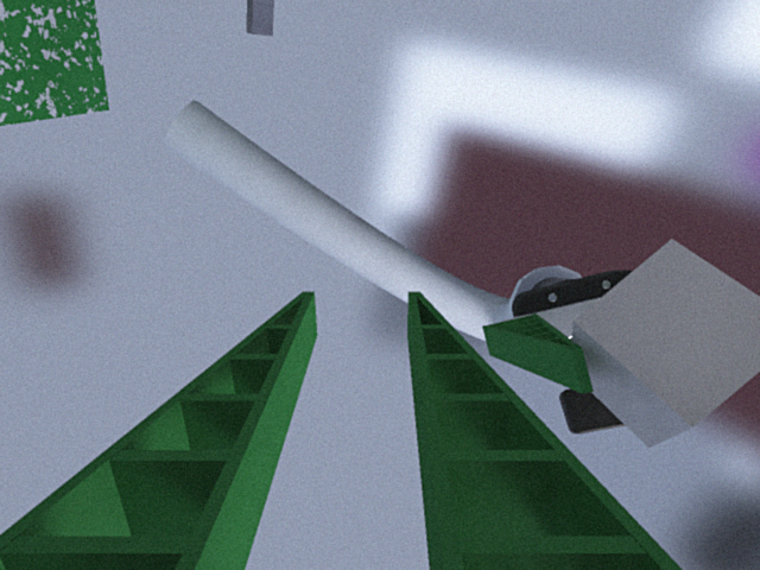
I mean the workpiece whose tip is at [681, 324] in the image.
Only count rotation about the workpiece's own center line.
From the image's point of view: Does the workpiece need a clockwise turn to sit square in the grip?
Yes

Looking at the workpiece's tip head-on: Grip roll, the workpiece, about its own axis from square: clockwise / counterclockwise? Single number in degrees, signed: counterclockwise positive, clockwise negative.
27

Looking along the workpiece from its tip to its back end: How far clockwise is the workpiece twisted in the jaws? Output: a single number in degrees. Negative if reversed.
-27

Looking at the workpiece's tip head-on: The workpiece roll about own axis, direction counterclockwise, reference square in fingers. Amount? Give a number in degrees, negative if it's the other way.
27
